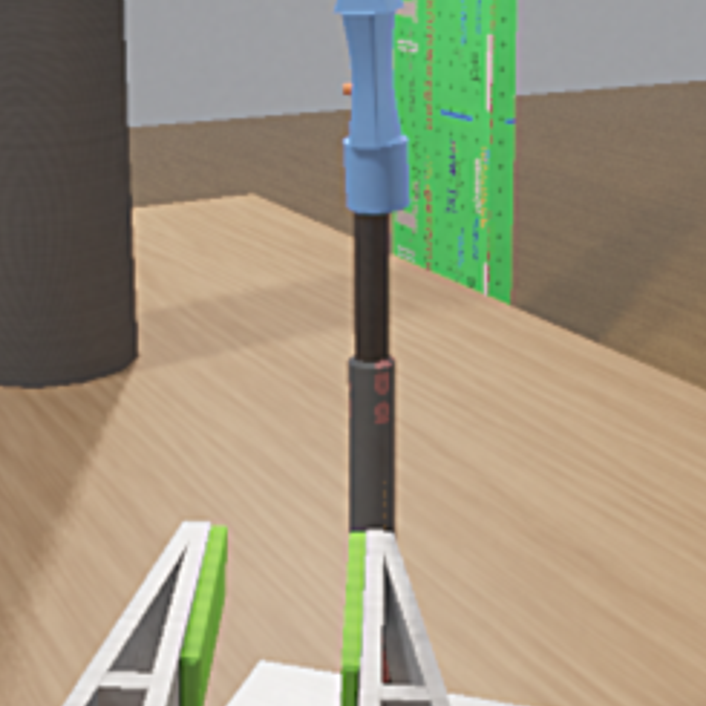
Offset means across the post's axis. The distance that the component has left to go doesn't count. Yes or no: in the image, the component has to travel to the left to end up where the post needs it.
Yes
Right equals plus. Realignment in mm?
-1.2 mm
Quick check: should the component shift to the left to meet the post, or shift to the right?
It should shift to the left.
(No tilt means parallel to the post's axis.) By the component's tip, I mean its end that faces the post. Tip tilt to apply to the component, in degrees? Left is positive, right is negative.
+2°
